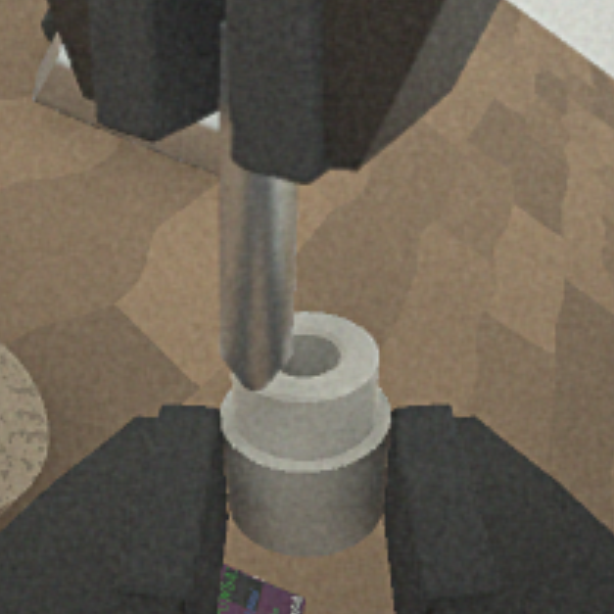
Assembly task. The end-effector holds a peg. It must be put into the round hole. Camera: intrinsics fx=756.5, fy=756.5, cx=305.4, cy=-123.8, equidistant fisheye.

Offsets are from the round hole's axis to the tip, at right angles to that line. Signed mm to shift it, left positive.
-4 mm
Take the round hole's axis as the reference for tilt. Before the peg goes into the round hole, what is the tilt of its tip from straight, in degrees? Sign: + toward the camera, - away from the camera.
+2.9°
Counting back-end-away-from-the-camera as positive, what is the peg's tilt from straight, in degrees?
2.9 degrees
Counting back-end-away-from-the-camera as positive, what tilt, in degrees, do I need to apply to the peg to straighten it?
-2.9 degrees
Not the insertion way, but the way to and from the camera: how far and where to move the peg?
10 mm farther from the camera
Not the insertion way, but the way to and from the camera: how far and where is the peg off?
10 mm too close to the camera
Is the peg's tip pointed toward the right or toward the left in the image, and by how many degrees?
Toward the left, 2.9°
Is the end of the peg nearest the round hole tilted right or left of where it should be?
left
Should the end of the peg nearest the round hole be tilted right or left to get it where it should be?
right
